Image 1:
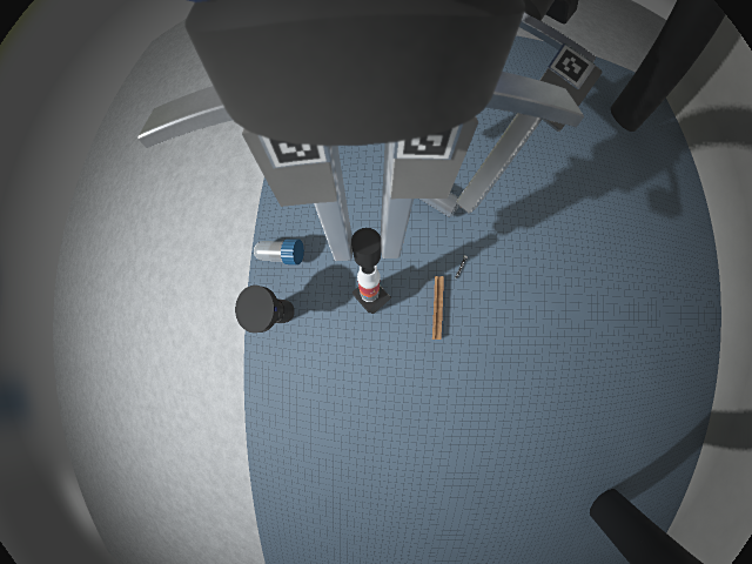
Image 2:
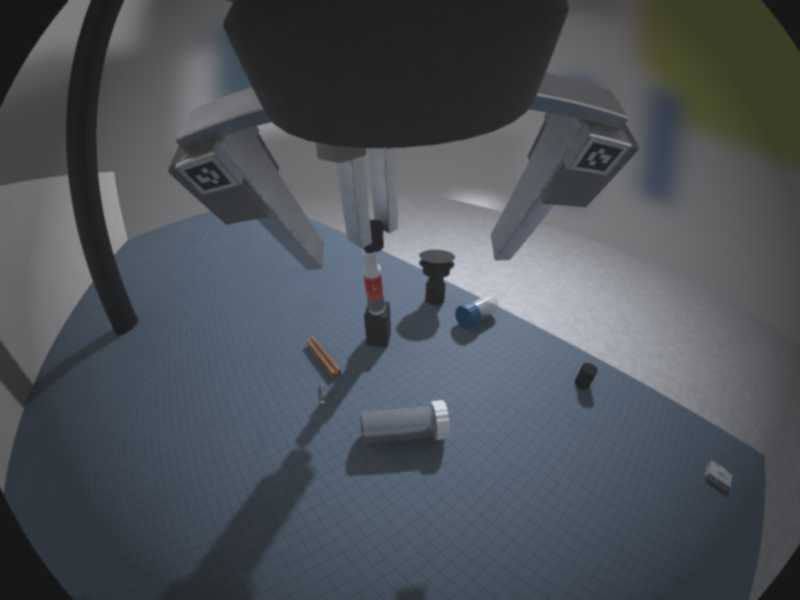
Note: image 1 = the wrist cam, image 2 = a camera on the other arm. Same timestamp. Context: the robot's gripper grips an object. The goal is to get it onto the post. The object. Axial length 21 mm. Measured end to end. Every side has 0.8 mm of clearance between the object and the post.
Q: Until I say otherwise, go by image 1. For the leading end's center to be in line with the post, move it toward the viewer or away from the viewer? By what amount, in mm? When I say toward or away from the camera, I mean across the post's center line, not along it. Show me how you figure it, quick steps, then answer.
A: Image 1: leading end at (367, 255), post at (368, 267)
Image 2: leading end at (373, 246), post at (369, 251)
Let g be the gap along the axis, d the offset away from image 1's camera, and s the offset to the right in image 1
s ≈ -0.2 mm
In image 1 it looks 7.6 mm out along the axis: 0.33 g + 0.94 d = 7.6
In image 2 it looks 3.1 mm out along the axis: 0.84 g - 0.44 d - 0.33 s = 3.1
Solving: g = 6.6 mm, d = 5.8 mm
=> 5.8 mm toward

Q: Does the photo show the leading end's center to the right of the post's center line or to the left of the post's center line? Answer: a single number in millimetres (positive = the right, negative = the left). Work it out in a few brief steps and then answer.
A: Leading end at (367, 255), post at (368, 267)
Gap along the axis ≈ 6.6 mm
Pushed straight on, it lands at (367, 259)
Its miss has a component of 0.3 px to the left
Scale that way ≈ 1.54 px/mm
Offset = 0.3 / 1.54 = 0.2 mm
=> -0.2

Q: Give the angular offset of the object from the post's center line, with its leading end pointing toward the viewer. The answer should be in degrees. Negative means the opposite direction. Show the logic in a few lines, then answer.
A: Leading end at (367, 255)
20 mm back along its center line: (366, 241)
If it were straight, that would be at (366, 242)
The difference has a component of 1.0 px away from the viewer
At about 1.6 px/mm, that's 1.0 / 1.6 = 0.6 mm
Its tail end leans asin(0.6 / 20) = 2° that way, so its leading end points toward the viewer
=> +2

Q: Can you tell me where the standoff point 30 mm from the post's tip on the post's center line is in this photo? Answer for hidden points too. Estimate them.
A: (367, 249)

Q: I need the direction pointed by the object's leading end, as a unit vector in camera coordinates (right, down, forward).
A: [0.01, 0.28, 0.96]

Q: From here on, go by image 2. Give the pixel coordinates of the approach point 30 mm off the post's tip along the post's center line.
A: (365, 219)

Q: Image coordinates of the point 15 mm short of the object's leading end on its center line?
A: (372, 231)

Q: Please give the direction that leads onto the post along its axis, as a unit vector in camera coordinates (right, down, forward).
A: [0.00, 0.73, 0.68]

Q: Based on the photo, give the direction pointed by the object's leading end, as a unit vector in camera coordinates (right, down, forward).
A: [-0.03, 0.72, 0.69]

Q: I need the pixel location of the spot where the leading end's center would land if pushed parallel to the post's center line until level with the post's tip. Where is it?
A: (374, 253)
